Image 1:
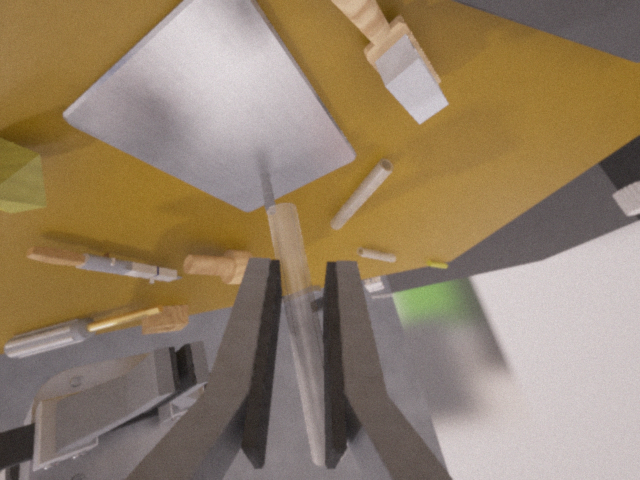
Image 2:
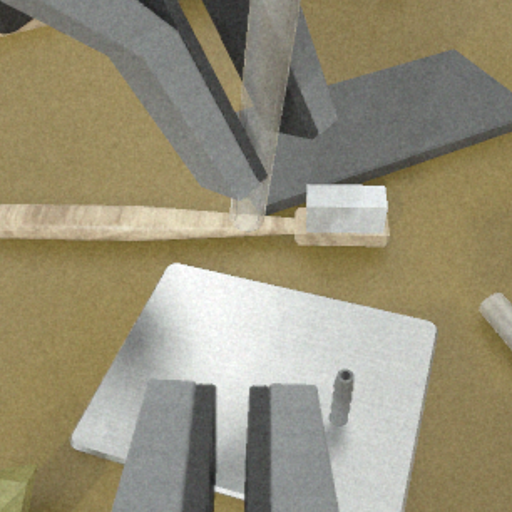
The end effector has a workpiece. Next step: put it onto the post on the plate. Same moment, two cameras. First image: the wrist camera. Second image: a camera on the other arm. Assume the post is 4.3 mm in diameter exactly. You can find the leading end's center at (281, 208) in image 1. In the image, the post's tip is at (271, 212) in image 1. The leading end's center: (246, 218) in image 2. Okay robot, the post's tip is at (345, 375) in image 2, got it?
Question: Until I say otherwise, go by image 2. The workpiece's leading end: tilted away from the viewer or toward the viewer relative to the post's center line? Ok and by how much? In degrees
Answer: Away, 7°

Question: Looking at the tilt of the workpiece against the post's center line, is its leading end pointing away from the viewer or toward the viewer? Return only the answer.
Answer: Away

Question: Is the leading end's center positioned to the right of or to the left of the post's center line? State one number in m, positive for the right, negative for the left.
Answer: -0.0213

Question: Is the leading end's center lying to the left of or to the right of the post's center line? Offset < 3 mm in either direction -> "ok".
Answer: Left

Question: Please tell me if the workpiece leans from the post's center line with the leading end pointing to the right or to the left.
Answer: Left

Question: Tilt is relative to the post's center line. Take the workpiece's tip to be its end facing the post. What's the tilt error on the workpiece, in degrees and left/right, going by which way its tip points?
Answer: 8° left

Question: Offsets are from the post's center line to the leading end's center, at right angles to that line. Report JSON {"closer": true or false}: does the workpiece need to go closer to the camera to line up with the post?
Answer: {"closer": true}

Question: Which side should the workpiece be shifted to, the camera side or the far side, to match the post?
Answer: The camera side, 25.7 mm.
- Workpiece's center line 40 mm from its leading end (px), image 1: (315, 381)
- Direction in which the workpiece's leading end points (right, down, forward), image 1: [-0.21, -0.96, 0.20]
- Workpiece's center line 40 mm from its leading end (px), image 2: (270, 41)
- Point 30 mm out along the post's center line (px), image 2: (362, 272)
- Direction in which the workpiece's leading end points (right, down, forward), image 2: [-0.12, 0.49, 0.86]
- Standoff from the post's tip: 0.0177 m
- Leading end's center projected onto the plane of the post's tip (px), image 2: (249, 278)
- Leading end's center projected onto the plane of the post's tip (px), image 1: (270, 151)

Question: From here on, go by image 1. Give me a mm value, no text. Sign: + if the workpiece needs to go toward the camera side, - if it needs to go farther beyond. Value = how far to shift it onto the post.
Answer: -33.2

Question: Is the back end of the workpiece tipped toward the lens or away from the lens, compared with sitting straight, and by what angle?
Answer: Away from the lens, 10°

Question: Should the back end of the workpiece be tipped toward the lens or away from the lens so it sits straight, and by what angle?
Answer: Toward the lens, 10°
